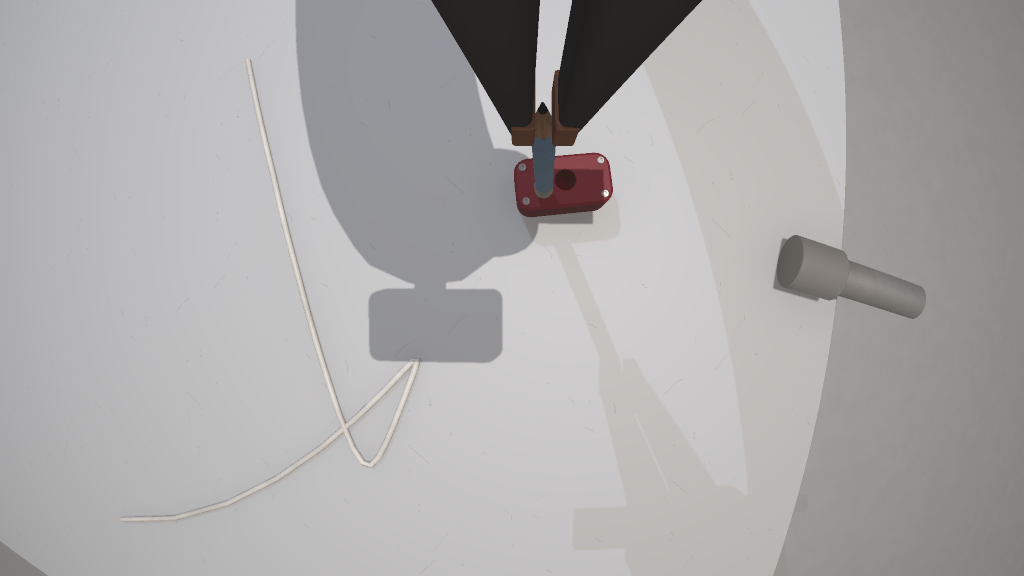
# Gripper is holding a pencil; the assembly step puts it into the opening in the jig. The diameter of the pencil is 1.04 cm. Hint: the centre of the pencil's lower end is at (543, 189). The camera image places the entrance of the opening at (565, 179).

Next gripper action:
Tilt the pencil's top 2.6° right, pivoting on its bottom. Shift the pencil 13.1 mm right and 7.5 mm up in the image. Then slide it straight in.
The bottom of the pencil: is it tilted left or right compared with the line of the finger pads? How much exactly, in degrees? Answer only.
right, 2.6°
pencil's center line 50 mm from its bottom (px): (543, 169)
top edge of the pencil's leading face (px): (543, 182)
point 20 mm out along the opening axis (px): (568, 172)
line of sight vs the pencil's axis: 11.0°
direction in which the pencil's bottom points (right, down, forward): [0.04, 0.01, 1.00]
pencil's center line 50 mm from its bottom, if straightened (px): (548, 169)
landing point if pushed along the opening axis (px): (543, 192)
